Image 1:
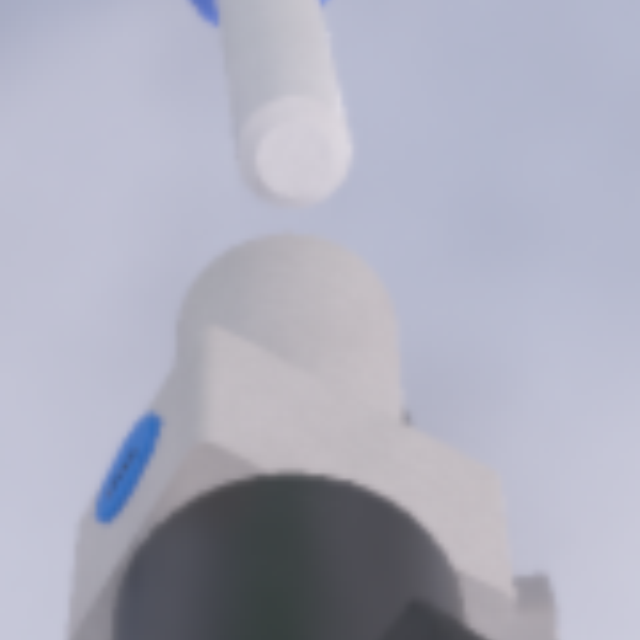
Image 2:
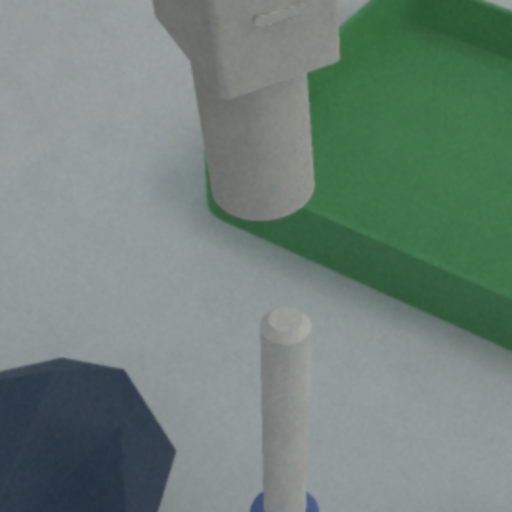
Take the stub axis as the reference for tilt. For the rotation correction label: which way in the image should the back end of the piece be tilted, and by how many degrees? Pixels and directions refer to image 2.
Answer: Right, 4°
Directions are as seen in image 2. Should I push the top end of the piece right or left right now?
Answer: Right
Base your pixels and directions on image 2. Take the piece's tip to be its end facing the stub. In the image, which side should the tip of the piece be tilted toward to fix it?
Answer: Left
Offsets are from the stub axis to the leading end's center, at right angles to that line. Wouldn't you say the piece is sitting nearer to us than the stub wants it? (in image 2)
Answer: Yes
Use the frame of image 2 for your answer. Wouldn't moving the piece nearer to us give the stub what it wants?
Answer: No
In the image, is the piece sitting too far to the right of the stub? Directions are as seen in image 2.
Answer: No
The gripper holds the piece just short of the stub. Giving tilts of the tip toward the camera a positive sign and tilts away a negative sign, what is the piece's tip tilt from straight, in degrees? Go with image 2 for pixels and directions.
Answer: -2°
